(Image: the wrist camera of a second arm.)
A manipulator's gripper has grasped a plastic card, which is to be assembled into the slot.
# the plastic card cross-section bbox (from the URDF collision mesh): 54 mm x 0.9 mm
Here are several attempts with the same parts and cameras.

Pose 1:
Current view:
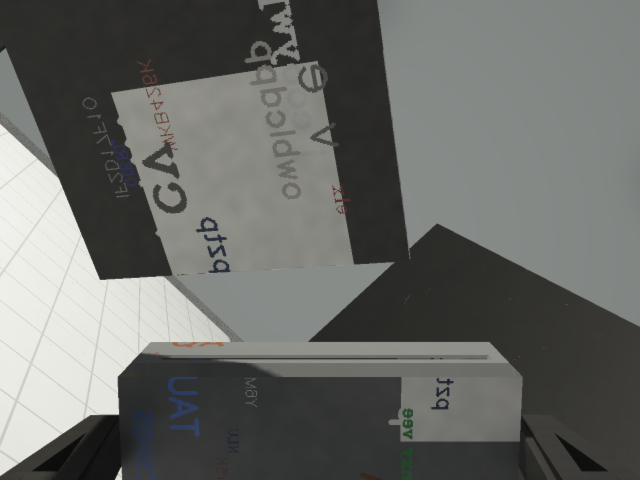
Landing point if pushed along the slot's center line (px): (246, 357)
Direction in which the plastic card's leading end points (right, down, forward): [0.18, 0.88, 0.44]

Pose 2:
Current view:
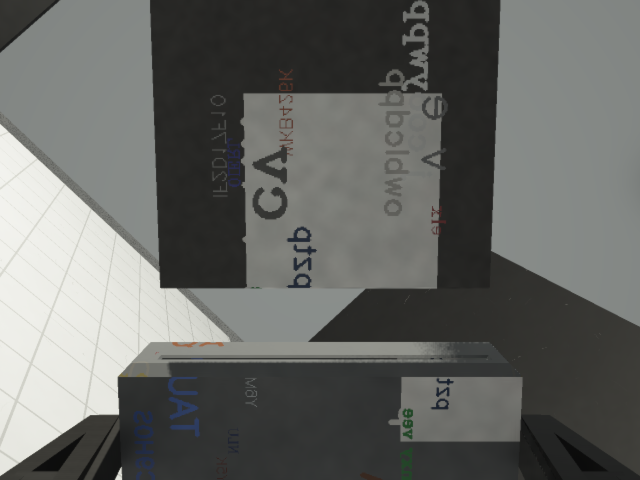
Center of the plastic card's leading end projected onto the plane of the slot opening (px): (324, 357)
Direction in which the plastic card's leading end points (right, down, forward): [0.00, 0.99, 0.13]

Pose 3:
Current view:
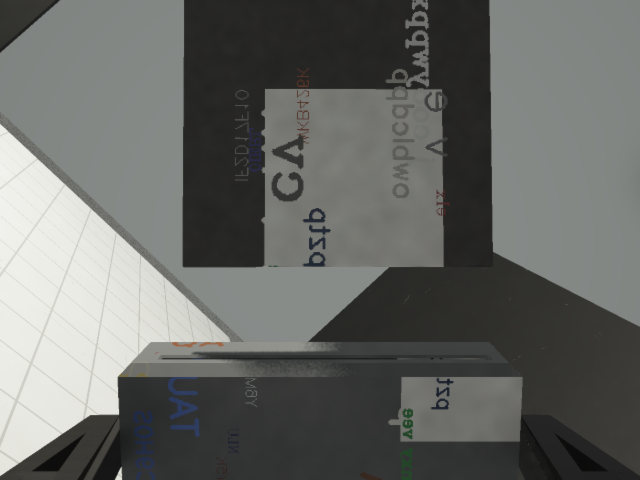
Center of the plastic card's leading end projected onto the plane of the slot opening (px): (338, 346)
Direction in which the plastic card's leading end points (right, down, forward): [0.00, 1.00, -0.04]

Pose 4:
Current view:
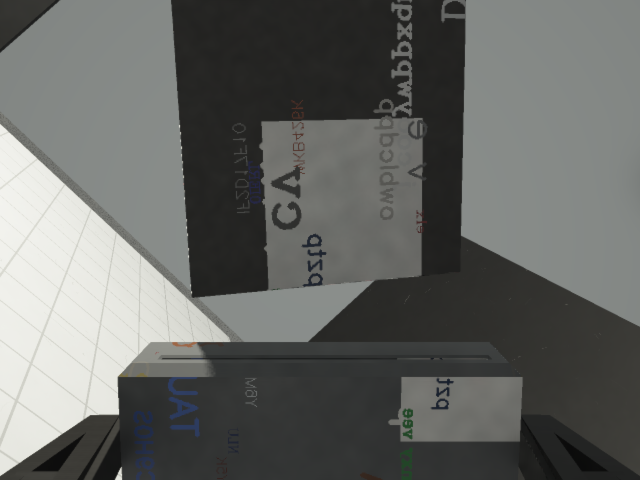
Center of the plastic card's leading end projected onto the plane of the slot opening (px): (333, 328)
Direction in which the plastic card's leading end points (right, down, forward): [0.02, 0.98, 0.19]

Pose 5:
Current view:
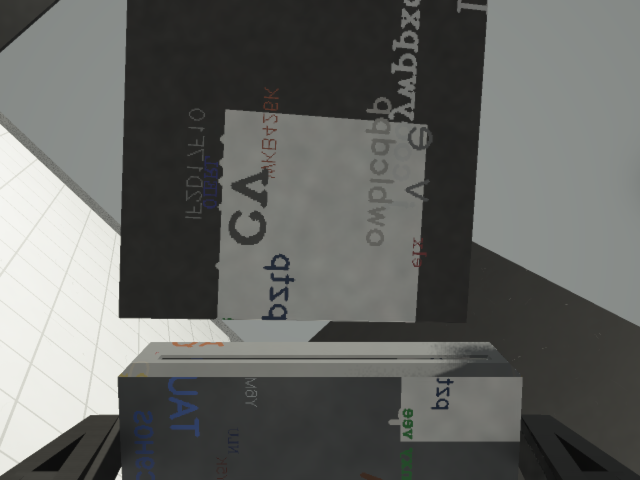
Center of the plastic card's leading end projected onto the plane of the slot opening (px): (301, 370)
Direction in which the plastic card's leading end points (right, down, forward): [-0.05, 1.00, 0.07]

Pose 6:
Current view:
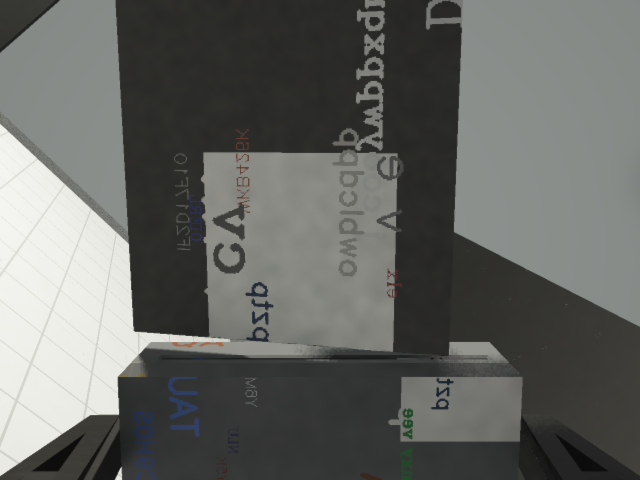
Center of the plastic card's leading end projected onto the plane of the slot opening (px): (282, 357)
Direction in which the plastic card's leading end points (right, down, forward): [0.00, 0.99, 0.17]

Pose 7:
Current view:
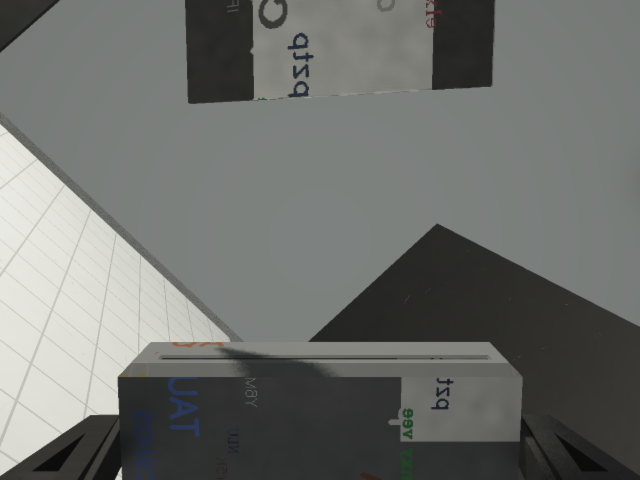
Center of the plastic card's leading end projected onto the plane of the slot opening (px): (322, 351)
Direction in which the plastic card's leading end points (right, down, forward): [0.00, 0.99, 0.13]

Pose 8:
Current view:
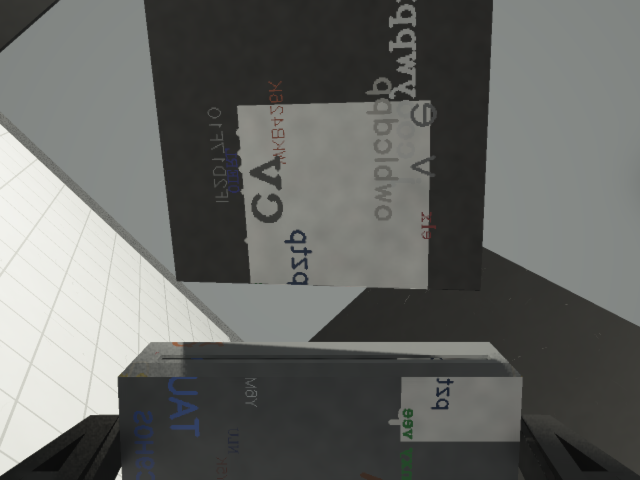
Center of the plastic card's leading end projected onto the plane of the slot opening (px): (321, 345)
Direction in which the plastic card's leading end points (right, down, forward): [0.04, 0.96, 0.29]
